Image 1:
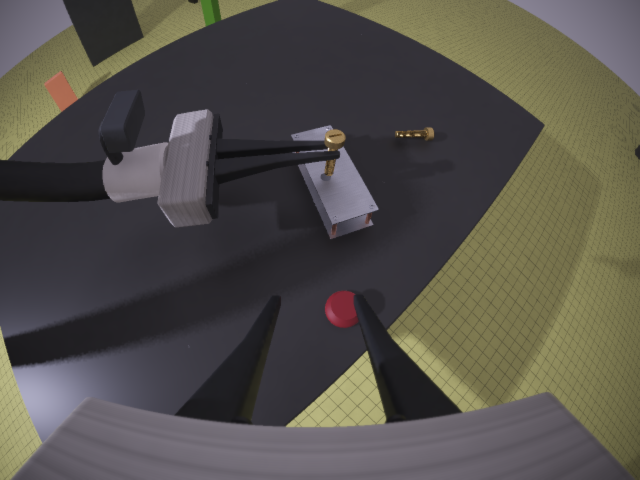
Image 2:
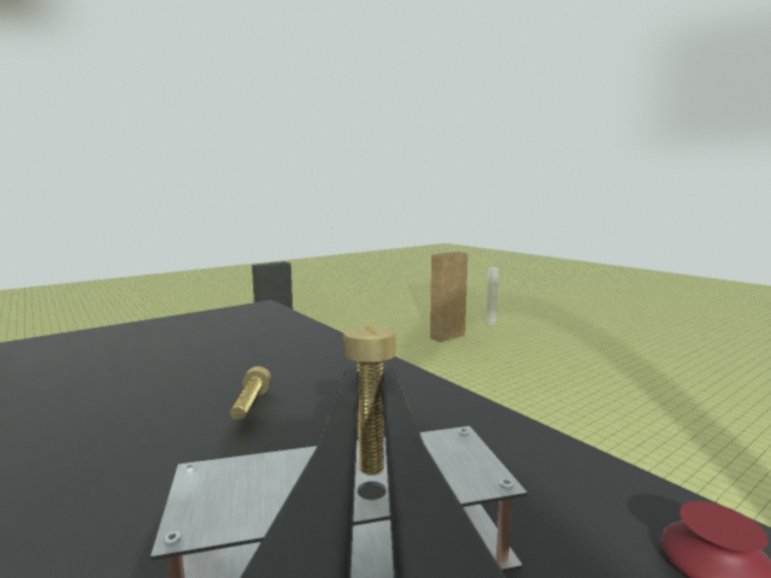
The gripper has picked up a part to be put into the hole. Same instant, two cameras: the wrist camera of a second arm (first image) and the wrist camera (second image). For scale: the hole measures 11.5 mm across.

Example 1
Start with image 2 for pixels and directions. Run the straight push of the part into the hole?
Not yet. Swing the part's top 4 degrees to the near side, pivoting on its leading end. Shift the part 3.0 mm to the near side. Then guide it straight in.
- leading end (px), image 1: (328, 172)
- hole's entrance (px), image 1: (325, 177)
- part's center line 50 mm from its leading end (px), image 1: (334, 139)
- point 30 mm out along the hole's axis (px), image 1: (326, 158)
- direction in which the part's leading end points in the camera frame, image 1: [-0.09, 0.45, 0.89]
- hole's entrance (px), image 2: (371, 490)
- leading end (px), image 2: (371, 469)
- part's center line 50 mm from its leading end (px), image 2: (370, 343)
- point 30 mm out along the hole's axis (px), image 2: (371, 417)
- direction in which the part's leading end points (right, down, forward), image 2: [0.01, 0.99, 0.14]
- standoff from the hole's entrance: 6.9 mm
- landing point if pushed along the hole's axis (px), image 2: (371, 485)
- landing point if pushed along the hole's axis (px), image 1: (328, 176)
